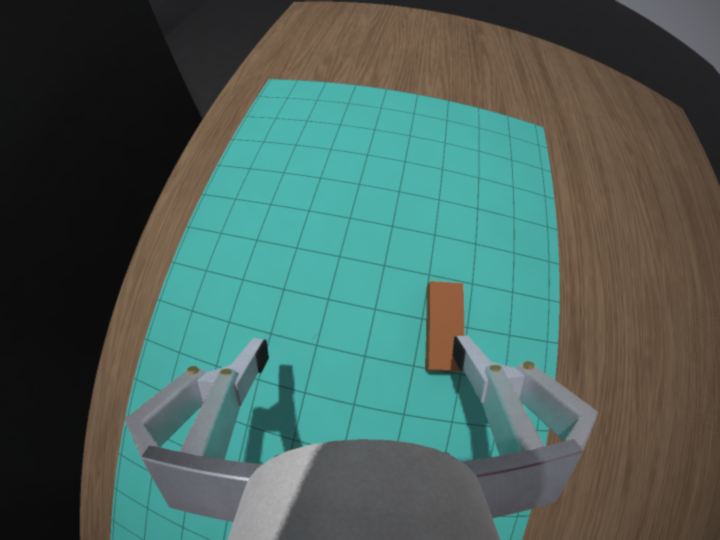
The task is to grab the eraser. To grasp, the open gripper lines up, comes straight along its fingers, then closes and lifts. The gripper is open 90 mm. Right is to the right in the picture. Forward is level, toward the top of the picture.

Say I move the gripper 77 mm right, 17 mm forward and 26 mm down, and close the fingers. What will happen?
It's held firmly, and lifts cleanly.

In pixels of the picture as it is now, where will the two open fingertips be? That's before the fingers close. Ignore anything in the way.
(417, 325) and (551, 317)

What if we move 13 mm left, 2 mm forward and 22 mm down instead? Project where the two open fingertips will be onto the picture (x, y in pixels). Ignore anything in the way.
(256, 348) and (418, 348)
